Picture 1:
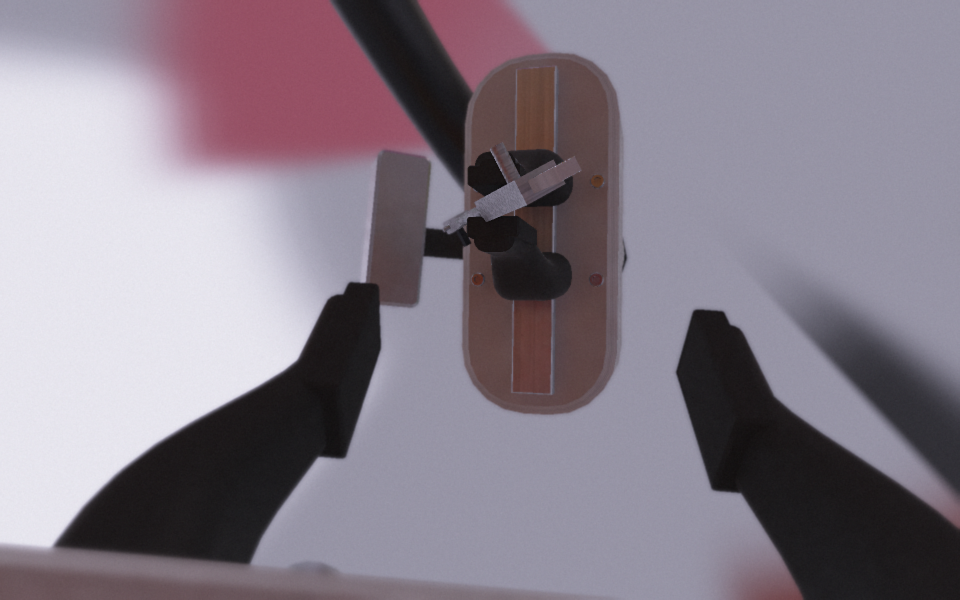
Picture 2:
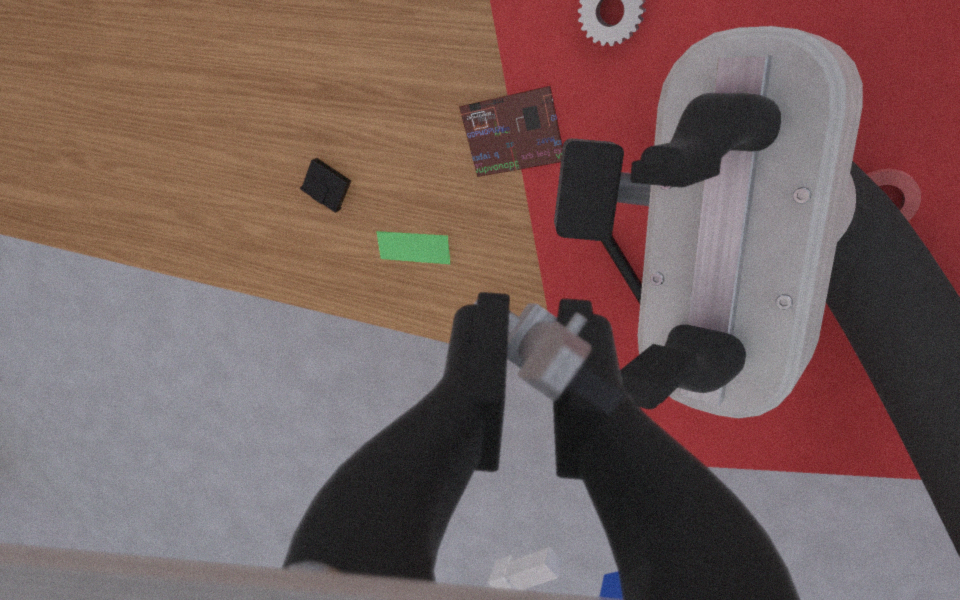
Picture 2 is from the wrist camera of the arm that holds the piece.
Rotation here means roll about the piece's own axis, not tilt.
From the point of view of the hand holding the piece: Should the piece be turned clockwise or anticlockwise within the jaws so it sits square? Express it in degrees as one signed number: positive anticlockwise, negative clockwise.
30

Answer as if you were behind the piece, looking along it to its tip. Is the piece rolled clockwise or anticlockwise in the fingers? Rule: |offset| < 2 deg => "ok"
Clockwise

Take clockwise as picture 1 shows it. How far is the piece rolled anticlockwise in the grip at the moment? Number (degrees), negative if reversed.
30
